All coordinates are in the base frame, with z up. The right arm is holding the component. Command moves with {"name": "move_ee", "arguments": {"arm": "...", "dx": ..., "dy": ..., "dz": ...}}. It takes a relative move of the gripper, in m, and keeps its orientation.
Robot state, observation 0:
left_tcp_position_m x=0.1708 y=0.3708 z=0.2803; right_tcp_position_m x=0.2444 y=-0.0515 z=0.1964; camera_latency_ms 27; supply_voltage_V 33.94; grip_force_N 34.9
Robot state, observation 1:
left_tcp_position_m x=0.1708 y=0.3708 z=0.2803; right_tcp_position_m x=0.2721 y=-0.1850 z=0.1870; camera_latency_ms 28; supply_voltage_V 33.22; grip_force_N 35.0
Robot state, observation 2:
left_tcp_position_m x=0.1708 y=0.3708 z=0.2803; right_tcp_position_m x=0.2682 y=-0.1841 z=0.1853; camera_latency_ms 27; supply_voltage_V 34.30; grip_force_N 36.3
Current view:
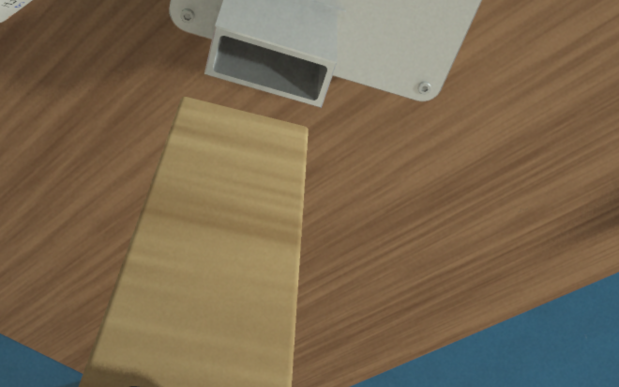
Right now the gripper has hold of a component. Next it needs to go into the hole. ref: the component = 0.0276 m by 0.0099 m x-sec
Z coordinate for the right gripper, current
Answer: 0.1853 m
